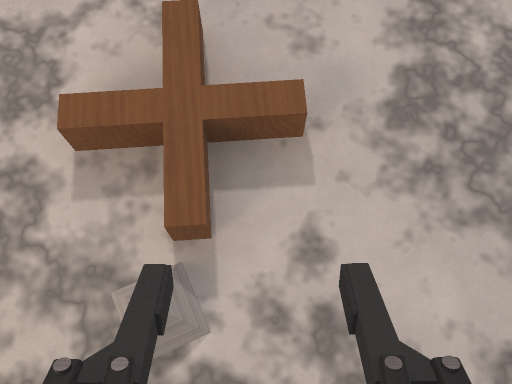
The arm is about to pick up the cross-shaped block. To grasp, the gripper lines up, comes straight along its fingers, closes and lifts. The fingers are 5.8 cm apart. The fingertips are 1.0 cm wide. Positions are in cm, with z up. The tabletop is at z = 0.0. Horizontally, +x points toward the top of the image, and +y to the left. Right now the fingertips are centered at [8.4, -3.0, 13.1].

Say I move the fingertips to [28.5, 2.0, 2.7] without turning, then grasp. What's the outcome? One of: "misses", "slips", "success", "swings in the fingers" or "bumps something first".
success
